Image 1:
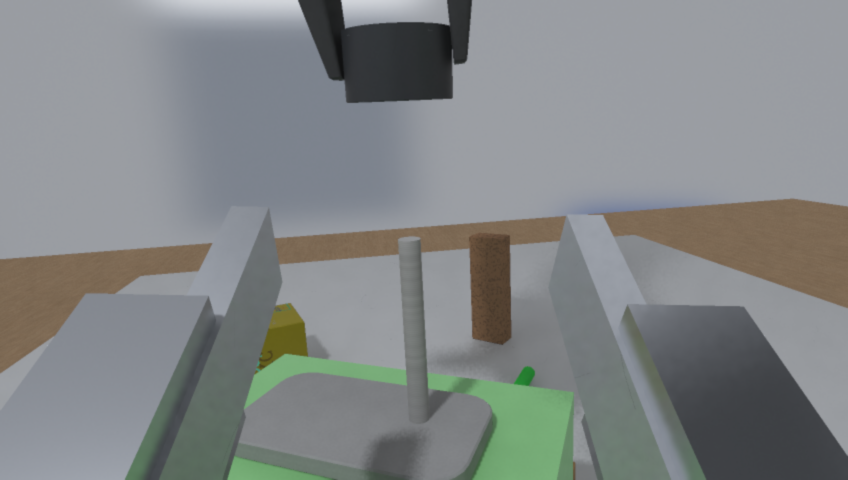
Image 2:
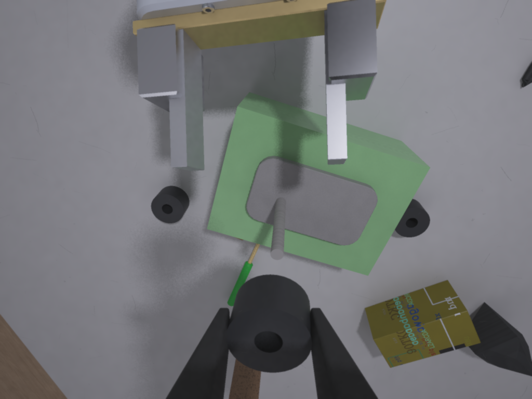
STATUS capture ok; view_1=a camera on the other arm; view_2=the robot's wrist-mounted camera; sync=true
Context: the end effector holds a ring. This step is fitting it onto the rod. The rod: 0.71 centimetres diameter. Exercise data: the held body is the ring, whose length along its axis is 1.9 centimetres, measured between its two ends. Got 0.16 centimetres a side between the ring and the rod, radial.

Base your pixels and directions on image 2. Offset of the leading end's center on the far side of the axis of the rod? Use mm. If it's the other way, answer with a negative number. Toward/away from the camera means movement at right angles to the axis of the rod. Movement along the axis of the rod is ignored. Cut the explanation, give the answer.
-5.3
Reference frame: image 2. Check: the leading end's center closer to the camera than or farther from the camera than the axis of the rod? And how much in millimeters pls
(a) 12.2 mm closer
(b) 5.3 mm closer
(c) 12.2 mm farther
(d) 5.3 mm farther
b
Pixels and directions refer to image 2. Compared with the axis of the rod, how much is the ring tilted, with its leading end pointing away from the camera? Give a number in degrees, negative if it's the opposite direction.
3
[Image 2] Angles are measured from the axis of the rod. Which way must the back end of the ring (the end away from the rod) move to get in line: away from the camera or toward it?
Away from the camera
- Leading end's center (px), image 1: (399, 100)
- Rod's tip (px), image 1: (409, 238)
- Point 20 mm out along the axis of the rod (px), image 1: (405, 175)
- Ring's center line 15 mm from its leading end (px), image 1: (397, 45)
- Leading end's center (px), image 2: (272, 304)
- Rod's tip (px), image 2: (277, 254)
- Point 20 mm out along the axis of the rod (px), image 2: (275, 279)
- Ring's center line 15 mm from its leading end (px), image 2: (269, 333)
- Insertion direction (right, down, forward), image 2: [0.07, -0.45, 0.89]
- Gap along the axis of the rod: 41.8 mm
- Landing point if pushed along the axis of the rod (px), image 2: (276, 246)
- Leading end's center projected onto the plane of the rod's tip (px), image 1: (407, 242)
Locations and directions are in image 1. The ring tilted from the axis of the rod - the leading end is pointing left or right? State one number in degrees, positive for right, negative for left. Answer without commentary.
0
